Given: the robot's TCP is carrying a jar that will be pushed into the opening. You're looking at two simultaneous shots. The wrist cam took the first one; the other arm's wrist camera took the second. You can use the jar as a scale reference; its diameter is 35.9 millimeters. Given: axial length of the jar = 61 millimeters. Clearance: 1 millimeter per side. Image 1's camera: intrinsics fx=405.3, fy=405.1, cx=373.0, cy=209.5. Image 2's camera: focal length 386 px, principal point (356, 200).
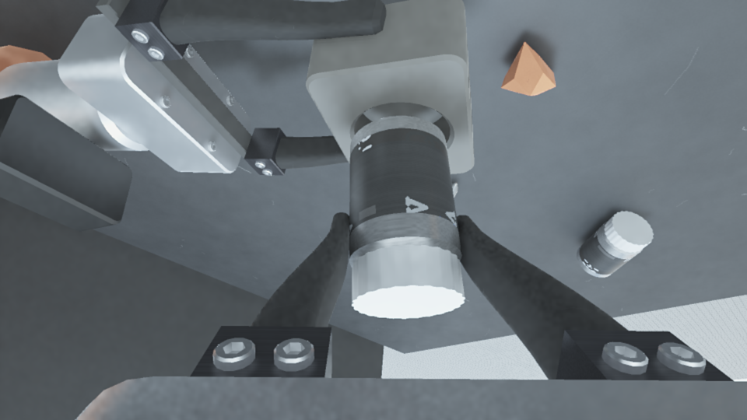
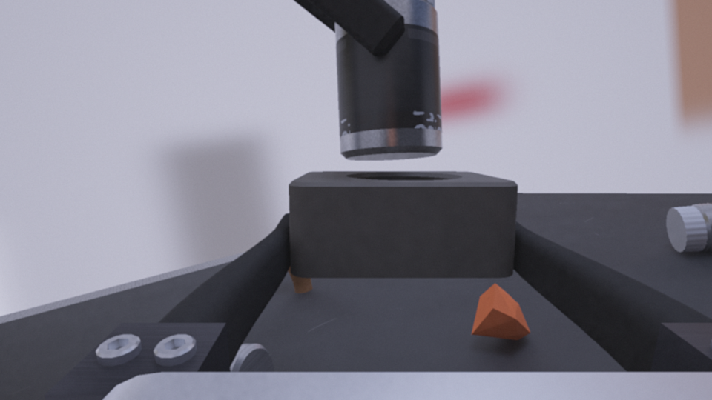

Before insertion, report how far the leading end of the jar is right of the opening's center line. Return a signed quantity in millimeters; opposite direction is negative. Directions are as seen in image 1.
-1.4
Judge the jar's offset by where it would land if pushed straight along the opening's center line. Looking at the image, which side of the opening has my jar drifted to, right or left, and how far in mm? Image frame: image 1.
Left, 1.4 mm
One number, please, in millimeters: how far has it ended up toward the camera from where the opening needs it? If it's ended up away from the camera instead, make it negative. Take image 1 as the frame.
+4.3 mm
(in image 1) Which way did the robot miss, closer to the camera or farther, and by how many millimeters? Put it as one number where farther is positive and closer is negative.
-4.3 mm
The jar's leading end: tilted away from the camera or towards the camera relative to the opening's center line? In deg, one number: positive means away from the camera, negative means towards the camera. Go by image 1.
+3.7
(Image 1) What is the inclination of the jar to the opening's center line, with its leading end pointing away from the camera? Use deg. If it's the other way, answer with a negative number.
+3.7
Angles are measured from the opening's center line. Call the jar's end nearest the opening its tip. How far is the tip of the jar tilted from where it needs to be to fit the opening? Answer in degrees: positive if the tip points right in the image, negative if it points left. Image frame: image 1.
-5.3°
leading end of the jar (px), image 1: (397, 144)
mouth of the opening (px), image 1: (401, 137)
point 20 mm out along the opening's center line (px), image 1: (399, 181)
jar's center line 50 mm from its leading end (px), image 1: (405, 269)
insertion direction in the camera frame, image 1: [0.07, -0.90, 0.43]
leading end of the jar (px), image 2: (391, 157)
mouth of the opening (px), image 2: (403, 175)
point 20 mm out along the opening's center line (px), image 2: (404, 118)
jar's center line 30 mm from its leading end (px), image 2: (387, 71)
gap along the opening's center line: 6.6 mm
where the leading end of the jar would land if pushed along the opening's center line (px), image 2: (390, 175)
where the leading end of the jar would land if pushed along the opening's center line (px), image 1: (398, 130)
